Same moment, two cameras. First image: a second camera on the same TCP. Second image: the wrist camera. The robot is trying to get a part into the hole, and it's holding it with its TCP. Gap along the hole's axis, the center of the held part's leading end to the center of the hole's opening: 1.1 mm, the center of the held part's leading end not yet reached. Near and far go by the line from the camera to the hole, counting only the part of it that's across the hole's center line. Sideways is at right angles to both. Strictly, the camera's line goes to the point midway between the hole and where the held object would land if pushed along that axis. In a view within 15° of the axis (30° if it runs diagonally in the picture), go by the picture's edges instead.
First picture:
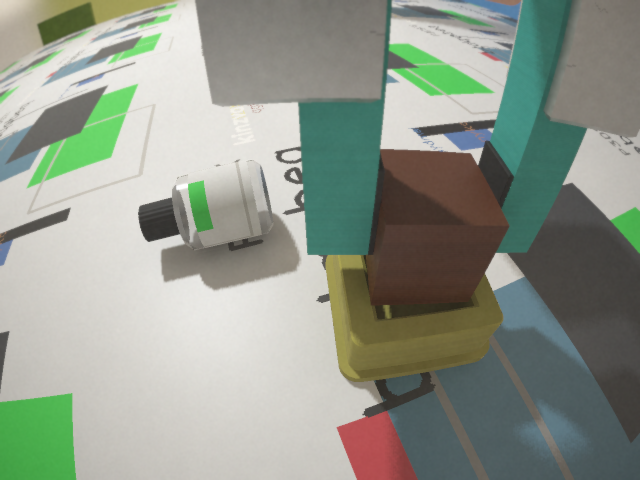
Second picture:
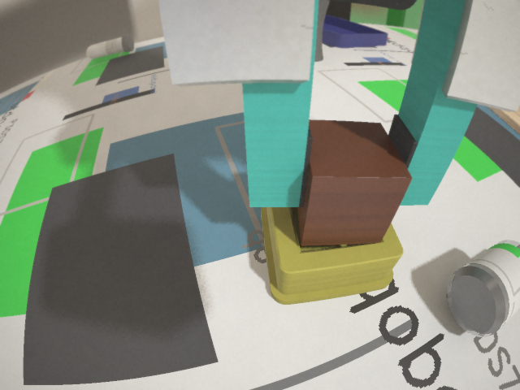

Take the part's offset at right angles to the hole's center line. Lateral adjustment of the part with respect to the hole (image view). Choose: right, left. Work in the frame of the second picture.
Left

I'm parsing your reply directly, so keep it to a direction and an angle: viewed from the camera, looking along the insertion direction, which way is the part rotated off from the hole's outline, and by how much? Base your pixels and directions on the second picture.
clockwise 5.9°

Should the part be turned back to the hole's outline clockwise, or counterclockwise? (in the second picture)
counterclockwise

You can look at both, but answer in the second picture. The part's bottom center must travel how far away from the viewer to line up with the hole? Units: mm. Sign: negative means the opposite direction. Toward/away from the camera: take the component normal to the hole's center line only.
0
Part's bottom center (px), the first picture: [413, 263]
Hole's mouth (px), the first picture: [416, 269]
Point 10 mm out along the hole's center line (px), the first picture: [425, 239]
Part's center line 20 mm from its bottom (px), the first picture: [432, 196]
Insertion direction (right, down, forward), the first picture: [0.01, 0.68, 0.74]
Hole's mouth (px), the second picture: [332, 213]
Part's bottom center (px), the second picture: [335, 212]
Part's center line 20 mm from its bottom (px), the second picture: [350, 156]
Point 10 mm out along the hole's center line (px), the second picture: [338, 188]
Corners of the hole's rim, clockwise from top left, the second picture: [287, 188], [355, 183], [380, 240], [301, 250]
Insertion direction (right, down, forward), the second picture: [0.02, 0.70, 0.72]
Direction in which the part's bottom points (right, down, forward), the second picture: [0.02, 0.70, 0.72]
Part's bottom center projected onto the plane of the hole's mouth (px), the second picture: [335, 215]
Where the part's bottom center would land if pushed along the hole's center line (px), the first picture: [412, 266]
